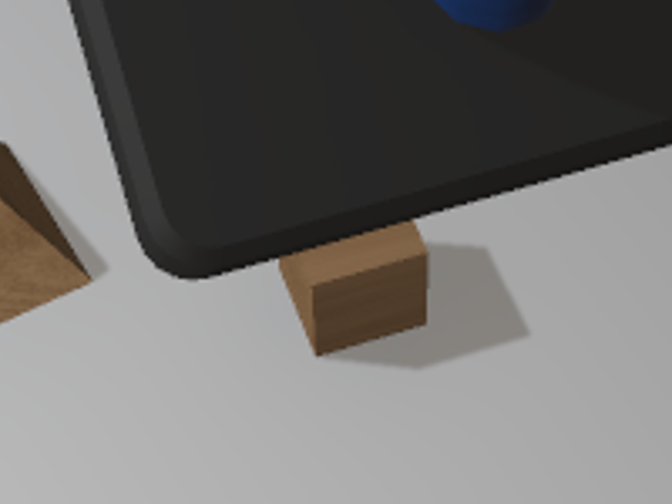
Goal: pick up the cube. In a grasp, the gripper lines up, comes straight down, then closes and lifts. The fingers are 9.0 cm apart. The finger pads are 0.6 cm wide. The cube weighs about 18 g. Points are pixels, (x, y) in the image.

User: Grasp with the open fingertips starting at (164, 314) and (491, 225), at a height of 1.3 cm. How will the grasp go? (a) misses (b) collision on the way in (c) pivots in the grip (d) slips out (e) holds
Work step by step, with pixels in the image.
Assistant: Way in: clear.
The fingers overlap it by 1.8 cm from their tips.
Width at the pads: 3.0 cm
Once gripped, the pads press on it head-on.
Weight: about 18 g
Center of mass: (351, 261), 0.1 cm horizontally from the middle of where it's gripped
The pads can hold that.
Answer: e
